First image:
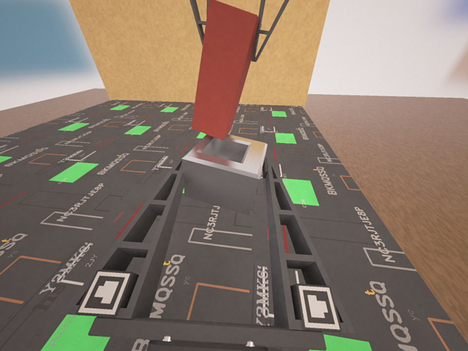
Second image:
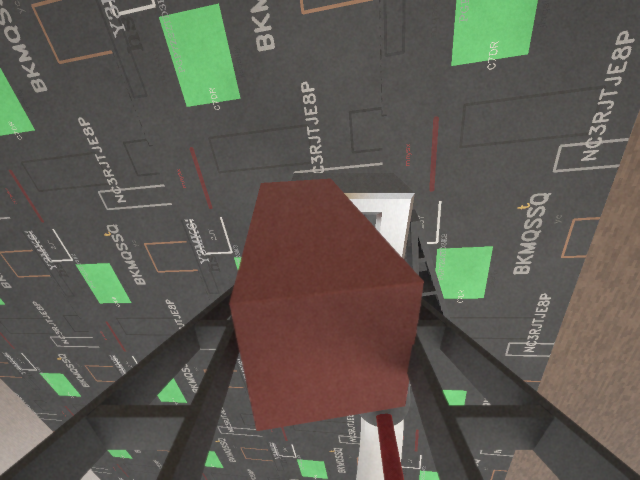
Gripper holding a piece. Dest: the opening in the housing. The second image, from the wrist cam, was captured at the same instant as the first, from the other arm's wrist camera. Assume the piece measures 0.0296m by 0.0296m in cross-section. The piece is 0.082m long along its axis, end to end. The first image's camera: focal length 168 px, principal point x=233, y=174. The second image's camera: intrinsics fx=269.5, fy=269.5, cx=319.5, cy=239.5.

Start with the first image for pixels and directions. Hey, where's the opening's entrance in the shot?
x=226, y=146
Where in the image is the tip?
x=212, y=129
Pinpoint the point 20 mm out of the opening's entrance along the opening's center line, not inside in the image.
x=229, y=123
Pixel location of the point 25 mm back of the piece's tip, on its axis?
x=218, y=101
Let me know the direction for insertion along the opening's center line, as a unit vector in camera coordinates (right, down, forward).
[-0.13, 0.78, 0.61]
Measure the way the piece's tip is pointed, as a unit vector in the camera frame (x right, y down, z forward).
[-0.28, 0.76, 0.59]
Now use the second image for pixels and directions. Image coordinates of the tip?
x=298, y=213
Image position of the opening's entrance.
x=340, y=247
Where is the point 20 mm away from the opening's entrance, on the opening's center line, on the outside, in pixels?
x=343, y=269
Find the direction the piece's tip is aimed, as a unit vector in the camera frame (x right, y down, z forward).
[-0.14, -0.40, 0.90]
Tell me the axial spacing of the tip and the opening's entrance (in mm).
3.9
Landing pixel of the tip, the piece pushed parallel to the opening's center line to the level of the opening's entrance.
x=299, y=210
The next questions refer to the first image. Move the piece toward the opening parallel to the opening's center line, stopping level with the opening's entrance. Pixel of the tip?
x=212, y=133
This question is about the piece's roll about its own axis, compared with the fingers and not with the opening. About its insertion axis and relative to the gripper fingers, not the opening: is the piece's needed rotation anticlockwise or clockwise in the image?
clockwise
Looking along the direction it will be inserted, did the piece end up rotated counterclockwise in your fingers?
Yes
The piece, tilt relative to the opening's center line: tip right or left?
Left
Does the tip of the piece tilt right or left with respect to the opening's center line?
Left
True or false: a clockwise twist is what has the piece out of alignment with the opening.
False
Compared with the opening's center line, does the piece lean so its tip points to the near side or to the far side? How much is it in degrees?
0 deg
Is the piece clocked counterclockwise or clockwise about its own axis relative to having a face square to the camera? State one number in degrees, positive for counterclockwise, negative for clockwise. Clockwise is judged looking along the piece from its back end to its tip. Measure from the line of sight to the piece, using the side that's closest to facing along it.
-14
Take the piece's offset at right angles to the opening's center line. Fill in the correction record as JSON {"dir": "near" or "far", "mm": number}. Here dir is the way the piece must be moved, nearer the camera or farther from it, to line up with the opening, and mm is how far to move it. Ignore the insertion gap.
{"dir": "near", "mm": 24.0}
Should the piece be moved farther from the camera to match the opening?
No
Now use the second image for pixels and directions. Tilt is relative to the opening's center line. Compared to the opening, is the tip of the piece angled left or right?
Left.
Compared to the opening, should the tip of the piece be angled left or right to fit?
Right.
